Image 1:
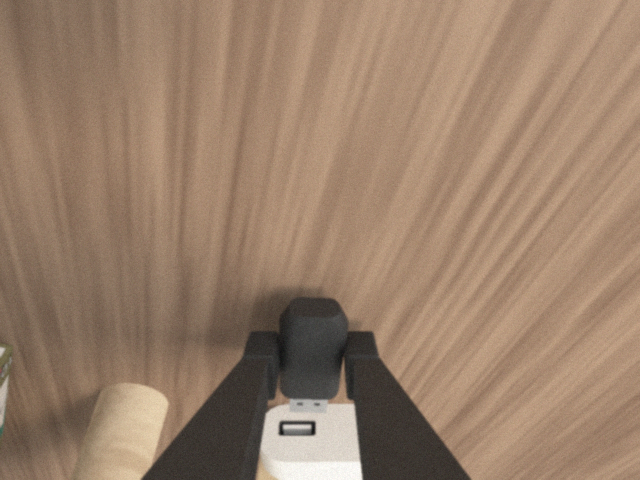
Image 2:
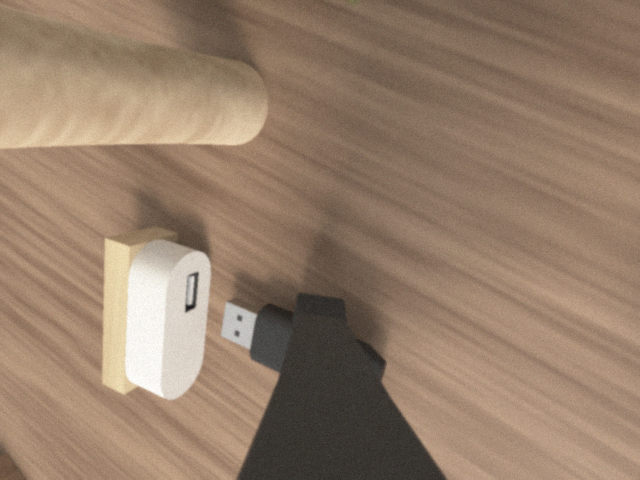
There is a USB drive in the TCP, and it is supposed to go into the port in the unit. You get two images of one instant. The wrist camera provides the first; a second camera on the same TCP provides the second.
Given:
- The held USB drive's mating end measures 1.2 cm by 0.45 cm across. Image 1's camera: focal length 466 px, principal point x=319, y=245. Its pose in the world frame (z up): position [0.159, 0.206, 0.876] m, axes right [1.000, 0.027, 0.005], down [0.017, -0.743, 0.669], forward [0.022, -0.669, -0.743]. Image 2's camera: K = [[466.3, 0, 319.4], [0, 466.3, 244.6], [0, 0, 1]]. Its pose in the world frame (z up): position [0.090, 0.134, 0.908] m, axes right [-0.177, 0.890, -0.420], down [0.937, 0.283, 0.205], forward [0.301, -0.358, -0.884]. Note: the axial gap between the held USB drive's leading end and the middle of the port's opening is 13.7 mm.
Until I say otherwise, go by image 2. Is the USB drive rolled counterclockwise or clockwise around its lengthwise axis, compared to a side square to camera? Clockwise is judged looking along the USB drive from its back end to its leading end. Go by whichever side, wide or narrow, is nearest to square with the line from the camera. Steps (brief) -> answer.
Across its leading end, its midline runs from x=224, y=333 to x=230, y=299
Square to the camera, that would run from x=218, y=334 to x=235, y=298
So it's rolled about 32° counterclockwise
=> counterclockwise
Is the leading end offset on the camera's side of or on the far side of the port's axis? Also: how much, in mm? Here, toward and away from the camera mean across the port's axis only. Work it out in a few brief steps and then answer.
Image 2: leading end at x=227, y=316, port at x=191, y=292
Image 1: leading end at x=308, y=406, port at x=297, y=428
Let g be the gap along the axis, d the offset away from image 2's camera, and s the offset downward in image 2
s ≈ 3.2 mm
In image 2 it looks 12.7 mm out along the axis: 0.83 g + 0.56 d - 0.01 s = 12.7
In image 1 it looks 4.0 mm across the axis (right is positive): 0.59 d + 0.81 s = 4.0
Solving: g = 13.7 mm, d = 2.4 mm
=> far side, 2.4 mm
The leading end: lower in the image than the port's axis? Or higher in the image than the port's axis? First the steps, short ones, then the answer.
Leading end at x=227, y=316, port at x=191, y=292
Gap along the axis ≈ 13.7 mm
Pushed straight in, it lands at x=192, y=303
Its miss has a component of 10.2 px down in the image
Scale that way ≈ 3.23 px/mm
Offset = 10.2 / 3.23 = 3.2 mm
=> lower
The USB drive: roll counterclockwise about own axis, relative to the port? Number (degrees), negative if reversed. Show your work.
Across its leading end, its midline runs from x=224, y=333 to x=230, y=299
Matched to the port, that would run from x=224, y=333 to x=230, y=299
So it's rolled about 0°
=> 0
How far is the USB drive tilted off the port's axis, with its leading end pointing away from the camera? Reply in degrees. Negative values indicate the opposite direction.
-1
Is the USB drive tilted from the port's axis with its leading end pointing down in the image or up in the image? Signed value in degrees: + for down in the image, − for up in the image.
-3
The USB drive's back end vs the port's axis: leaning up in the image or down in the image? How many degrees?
down, 3 degrees
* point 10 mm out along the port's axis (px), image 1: x=296, y=413
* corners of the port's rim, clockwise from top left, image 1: x=279, y=421, x=314, y=421, x=314, y=434, x=279, y=434
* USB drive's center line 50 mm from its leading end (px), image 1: x=314, y=307
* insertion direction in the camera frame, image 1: [0.00, 0.74, 0.67]
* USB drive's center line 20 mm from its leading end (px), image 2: x=283, y=341
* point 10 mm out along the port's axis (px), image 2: x=217, y=301
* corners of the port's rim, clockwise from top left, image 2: x=188, y=276, x=198, y=272, x=195, y=307, x=185, y=312
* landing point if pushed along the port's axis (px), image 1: x=308, y=426
